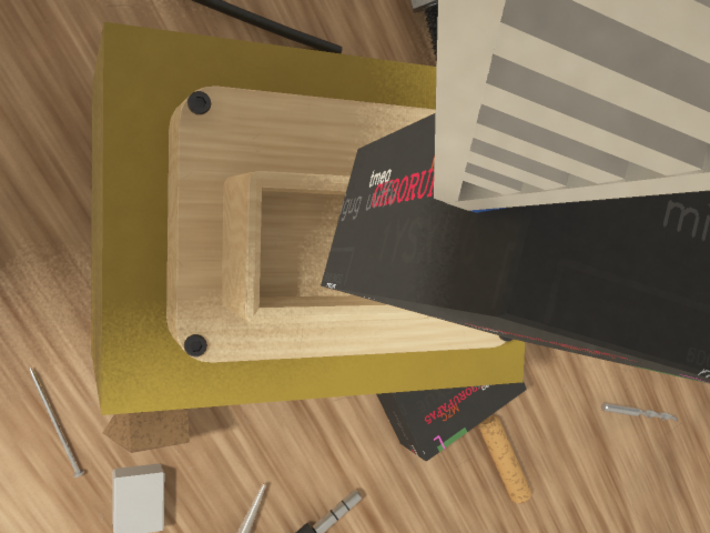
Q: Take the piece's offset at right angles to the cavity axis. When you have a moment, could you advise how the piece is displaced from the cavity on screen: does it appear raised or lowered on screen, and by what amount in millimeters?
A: Raised, 2.9 mm
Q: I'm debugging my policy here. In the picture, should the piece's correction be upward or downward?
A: Downward
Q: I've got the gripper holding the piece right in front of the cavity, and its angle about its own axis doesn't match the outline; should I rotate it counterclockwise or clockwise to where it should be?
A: Rotate it 15° counterclockwise.
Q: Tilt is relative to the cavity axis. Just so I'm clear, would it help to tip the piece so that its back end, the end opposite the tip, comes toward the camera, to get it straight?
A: No
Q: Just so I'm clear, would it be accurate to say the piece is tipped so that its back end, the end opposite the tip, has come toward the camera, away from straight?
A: Yes
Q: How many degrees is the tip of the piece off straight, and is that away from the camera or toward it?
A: 5°, away from the camera
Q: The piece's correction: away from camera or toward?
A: Toward the camera.
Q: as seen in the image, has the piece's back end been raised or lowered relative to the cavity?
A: it's been raised.
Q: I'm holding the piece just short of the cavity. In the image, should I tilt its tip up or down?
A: Up
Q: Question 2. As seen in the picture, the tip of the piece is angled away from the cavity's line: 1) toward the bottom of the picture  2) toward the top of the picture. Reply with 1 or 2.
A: 1
